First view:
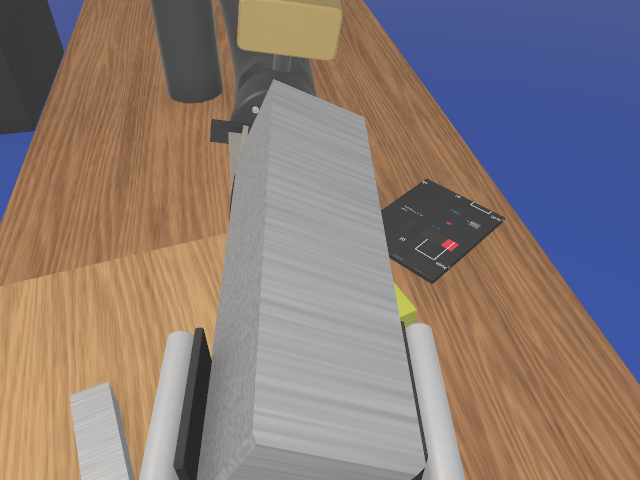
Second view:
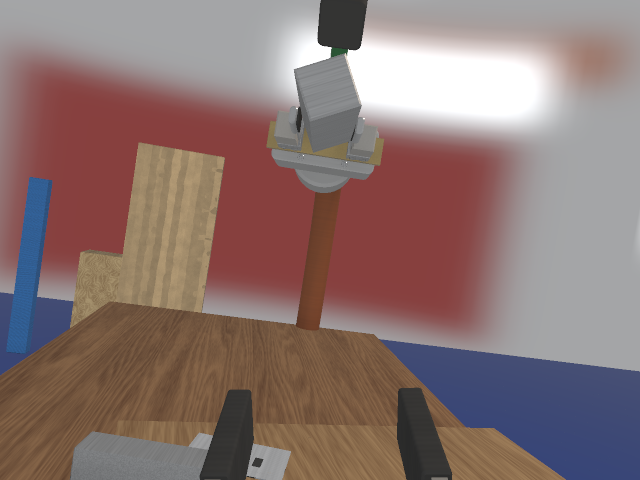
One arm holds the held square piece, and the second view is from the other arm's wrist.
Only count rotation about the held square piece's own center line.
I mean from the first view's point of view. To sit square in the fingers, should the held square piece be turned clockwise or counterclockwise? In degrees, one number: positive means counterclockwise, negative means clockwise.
26
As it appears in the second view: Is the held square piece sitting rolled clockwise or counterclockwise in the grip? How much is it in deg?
26° counterclockwise
